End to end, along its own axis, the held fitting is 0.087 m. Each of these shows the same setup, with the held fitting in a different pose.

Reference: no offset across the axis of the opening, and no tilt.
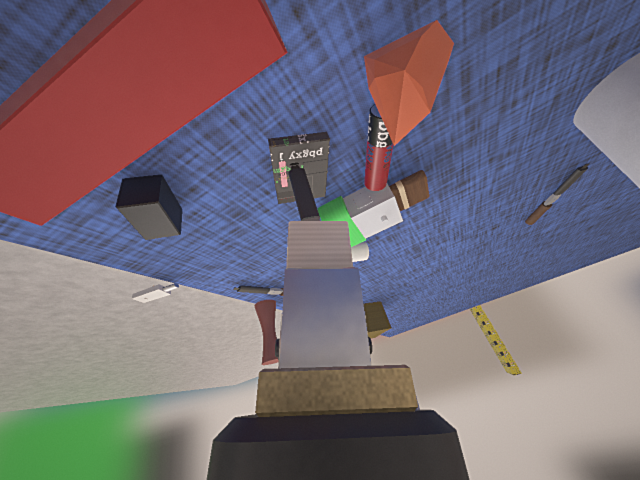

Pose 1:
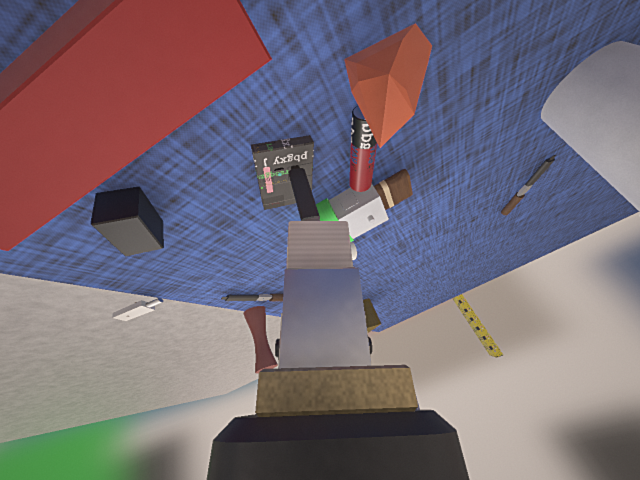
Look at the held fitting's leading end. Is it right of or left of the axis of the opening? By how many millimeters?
8 mm right
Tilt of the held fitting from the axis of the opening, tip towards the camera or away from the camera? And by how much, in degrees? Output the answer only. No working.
1° away
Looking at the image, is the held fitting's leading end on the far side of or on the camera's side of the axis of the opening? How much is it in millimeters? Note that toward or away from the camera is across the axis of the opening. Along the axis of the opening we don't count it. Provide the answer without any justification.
2 mm to the far side
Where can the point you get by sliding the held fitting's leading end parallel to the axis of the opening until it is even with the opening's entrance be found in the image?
[294, 165]
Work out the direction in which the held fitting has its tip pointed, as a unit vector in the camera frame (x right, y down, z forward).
[-0.25, -0.81, 0.53]
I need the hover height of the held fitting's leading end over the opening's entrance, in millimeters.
0

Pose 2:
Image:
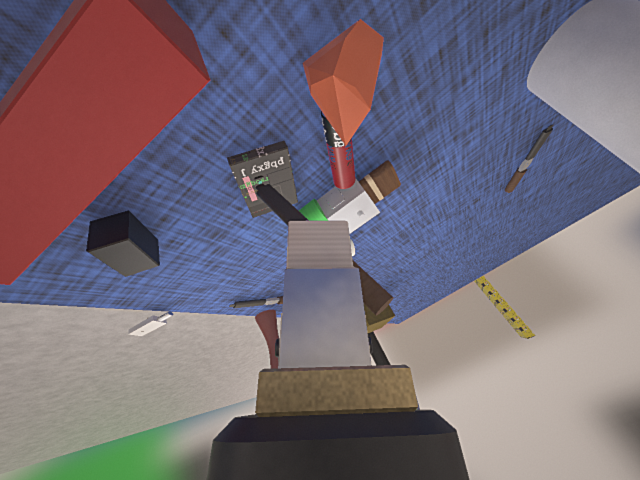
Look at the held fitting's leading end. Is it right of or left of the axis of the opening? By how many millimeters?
1 mm left
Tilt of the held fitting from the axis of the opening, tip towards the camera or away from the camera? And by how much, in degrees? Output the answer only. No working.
1° away
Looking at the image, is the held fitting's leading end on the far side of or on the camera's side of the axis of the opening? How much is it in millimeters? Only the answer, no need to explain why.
0 mm
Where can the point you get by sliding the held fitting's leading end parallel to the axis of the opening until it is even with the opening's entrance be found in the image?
[255, 177]
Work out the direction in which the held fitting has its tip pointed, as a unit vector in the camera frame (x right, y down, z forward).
[-0.64, -0.61, 0.47]
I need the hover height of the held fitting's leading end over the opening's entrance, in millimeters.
6

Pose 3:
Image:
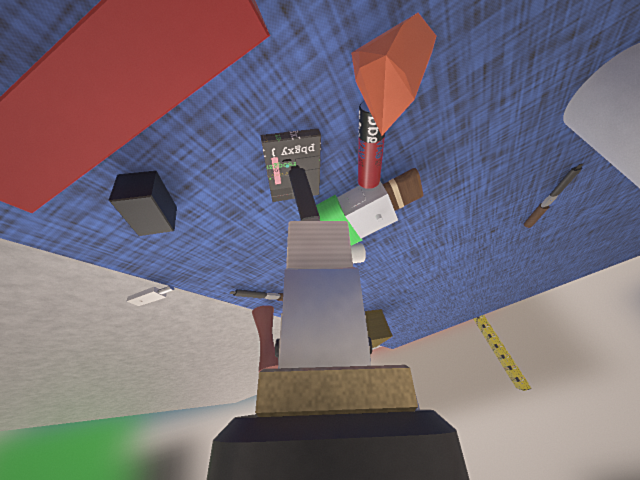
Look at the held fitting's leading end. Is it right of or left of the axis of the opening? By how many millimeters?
3 mm right
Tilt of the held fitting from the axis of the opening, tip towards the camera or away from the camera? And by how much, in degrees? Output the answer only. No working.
3° towards
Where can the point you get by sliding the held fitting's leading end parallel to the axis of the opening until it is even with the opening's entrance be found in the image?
[292, 159]
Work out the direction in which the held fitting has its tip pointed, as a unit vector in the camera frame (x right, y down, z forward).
[-0.25, -0.81, 0.53]
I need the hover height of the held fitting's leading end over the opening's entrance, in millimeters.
6

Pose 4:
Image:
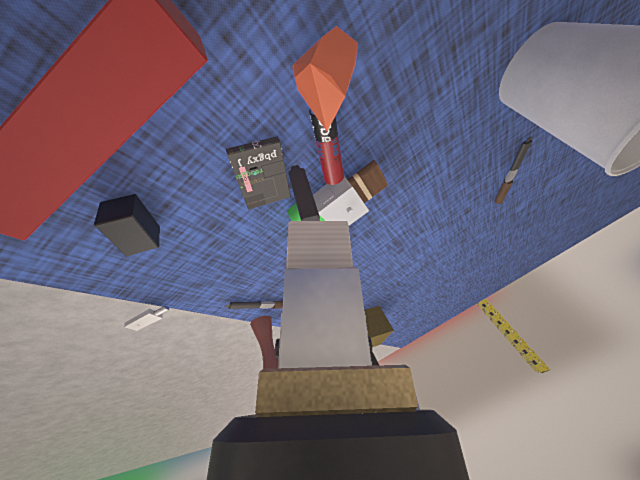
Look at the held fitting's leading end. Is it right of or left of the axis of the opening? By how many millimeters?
22 mm right
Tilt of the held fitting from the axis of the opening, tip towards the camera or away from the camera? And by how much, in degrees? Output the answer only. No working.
6° towards
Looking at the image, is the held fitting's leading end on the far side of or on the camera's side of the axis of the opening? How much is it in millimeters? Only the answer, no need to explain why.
5 mm to the camera's side
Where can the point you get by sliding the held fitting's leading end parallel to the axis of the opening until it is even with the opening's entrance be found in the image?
[283, 145]
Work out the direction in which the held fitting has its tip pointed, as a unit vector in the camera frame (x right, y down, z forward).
[-0.25, -0.81, 0.53]
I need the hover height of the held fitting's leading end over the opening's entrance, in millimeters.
23

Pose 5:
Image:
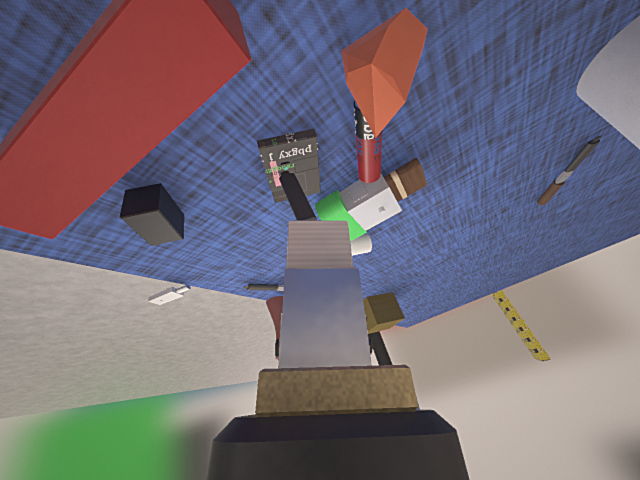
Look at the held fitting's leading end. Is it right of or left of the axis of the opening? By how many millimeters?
2 mm left
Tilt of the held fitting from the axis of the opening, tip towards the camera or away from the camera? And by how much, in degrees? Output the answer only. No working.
1° away
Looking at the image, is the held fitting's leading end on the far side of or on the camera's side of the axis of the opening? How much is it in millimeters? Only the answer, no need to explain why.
0 mm
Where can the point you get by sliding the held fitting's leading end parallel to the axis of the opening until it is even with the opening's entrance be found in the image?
[282, 164]
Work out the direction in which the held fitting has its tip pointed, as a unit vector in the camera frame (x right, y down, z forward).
[-0.36, -0.76, 0.53]
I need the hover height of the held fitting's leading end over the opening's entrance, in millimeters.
6
